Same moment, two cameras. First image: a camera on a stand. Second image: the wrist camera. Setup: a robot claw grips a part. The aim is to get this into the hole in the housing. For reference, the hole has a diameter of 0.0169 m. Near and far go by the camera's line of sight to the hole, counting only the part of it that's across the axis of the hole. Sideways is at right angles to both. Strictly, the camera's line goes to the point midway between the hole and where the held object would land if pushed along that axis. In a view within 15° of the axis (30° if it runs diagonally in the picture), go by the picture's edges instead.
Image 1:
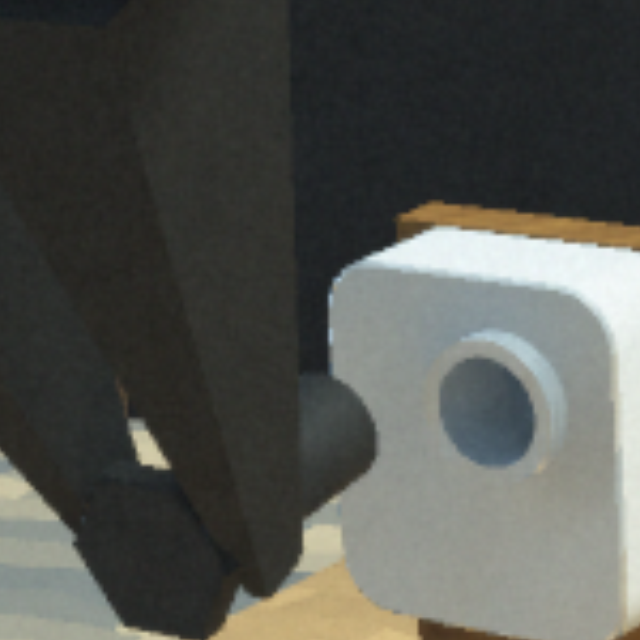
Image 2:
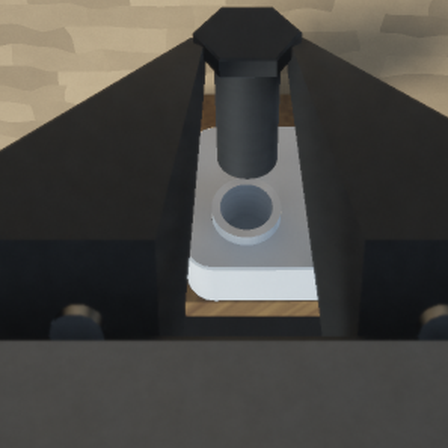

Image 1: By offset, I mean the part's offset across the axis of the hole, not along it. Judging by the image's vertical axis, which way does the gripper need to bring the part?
Down

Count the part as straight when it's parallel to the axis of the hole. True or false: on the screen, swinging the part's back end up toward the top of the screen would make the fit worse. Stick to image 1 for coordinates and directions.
False

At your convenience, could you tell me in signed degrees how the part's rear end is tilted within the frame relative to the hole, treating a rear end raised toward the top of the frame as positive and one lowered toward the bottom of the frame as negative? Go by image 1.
-7°

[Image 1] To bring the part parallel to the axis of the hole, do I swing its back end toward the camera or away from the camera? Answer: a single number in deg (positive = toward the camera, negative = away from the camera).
4

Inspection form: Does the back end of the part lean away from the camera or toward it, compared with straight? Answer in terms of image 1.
The back end leans 4° away from the camera.

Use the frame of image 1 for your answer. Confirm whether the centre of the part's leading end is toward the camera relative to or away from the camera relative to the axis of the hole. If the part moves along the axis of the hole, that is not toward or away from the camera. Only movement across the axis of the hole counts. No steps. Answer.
toward

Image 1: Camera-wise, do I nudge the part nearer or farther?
farther

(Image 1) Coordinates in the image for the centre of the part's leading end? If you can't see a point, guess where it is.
(328, 426)

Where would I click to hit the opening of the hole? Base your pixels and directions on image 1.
(486, 412)

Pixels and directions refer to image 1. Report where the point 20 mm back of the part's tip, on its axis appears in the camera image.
(243, 490)

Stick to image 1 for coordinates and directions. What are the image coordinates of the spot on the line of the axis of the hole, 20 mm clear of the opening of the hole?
(409, 452)

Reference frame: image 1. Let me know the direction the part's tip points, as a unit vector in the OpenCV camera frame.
[0.55, -0.37, 0.75]

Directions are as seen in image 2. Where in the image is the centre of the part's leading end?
(247, 156)

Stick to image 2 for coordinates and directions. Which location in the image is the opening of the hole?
(246, 206)

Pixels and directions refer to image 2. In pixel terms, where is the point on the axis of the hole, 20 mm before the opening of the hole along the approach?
(246, 169)

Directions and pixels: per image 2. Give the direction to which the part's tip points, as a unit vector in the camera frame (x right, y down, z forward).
[0.01, 0.80, 0.59]

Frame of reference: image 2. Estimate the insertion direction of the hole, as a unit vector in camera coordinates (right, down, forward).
[0.01, 0.71, 0.70]

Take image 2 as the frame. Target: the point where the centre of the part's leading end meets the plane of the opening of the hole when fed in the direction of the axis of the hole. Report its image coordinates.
(246, 232)

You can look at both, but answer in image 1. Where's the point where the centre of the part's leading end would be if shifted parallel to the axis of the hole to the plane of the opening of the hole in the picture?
(482, 351)
